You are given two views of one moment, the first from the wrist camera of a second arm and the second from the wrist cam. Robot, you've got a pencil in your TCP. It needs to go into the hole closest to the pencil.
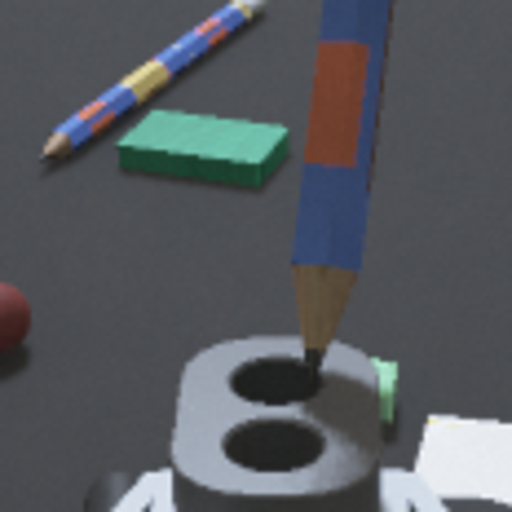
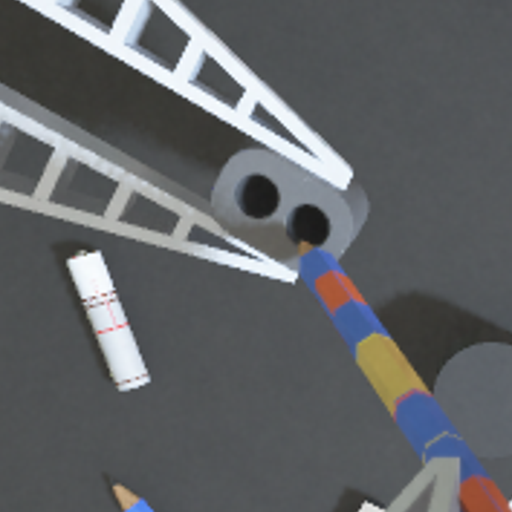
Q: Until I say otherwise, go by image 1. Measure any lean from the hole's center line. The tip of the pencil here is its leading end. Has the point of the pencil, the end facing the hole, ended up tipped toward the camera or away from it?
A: Toward the camera

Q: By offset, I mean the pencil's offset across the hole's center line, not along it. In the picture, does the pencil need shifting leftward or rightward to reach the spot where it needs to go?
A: It needs shifting leftward.

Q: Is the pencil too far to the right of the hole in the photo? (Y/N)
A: Y

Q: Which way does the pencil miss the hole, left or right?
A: right

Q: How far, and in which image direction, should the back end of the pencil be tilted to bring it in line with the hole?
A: 8° to the left

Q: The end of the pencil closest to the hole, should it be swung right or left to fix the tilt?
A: It should be swung right.

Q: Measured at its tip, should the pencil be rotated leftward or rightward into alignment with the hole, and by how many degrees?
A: Rightward, 8°
